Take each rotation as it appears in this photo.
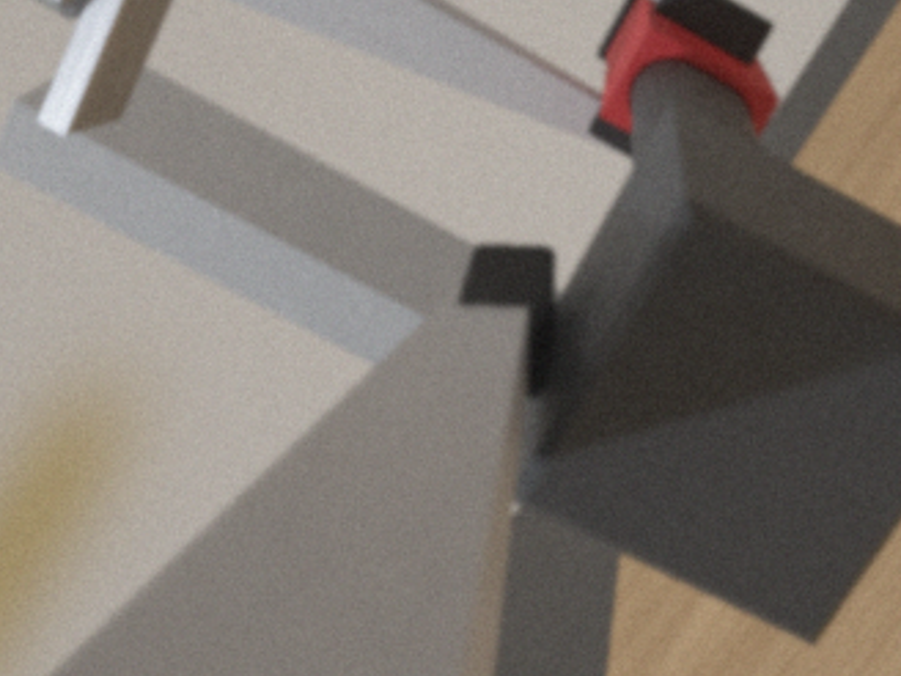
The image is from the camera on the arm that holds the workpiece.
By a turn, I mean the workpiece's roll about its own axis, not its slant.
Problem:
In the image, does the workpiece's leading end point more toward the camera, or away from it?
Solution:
Away
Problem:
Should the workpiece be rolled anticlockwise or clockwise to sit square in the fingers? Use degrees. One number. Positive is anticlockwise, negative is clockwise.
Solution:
26.2
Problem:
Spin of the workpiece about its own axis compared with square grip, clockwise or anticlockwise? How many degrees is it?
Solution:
Clockwise, 26.2 degrees
